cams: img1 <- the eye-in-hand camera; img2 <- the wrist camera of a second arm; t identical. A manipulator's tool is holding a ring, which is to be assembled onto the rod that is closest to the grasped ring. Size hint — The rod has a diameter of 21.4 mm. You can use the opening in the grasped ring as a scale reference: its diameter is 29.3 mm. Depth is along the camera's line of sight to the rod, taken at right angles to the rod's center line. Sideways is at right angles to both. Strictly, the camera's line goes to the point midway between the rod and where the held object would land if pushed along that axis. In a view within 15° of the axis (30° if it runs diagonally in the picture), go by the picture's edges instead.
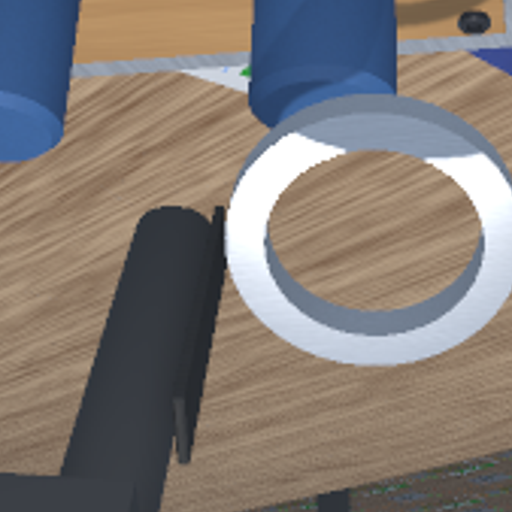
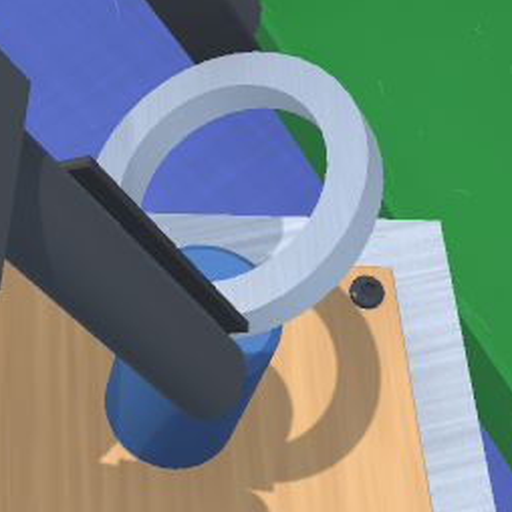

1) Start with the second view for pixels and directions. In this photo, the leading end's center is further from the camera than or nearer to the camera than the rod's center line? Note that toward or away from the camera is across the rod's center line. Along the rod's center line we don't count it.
Further
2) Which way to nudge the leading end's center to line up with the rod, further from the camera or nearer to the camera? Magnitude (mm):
7.1 mm nearer
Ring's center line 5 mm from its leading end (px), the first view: (374, 242)
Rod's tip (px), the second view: (209, 307)
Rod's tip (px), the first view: (322, 113)
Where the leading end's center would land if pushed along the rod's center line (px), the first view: (373, 114)
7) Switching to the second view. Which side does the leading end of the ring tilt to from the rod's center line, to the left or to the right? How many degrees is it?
32 degrees right
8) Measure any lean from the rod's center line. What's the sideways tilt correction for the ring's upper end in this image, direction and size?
Right, 32°
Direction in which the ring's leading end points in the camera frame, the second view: [0.50, 0.52, 0.69]
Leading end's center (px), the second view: (237, 202)
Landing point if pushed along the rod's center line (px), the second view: (214, 261)
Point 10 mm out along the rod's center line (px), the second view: (222, 275)
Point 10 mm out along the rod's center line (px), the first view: (321, 176)
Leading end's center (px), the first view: (374, 223)
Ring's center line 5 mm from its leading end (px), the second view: (222, 184)
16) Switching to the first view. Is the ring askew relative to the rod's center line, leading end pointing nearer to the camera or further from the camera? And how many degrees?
34 degrees further
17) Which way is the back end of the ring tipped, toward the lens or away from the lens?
Toward the lens
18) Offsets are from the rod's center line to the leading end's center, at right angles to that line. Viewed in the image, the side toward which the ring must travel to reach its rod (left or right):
Left
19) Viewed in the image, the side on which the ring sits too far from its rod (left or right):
Right
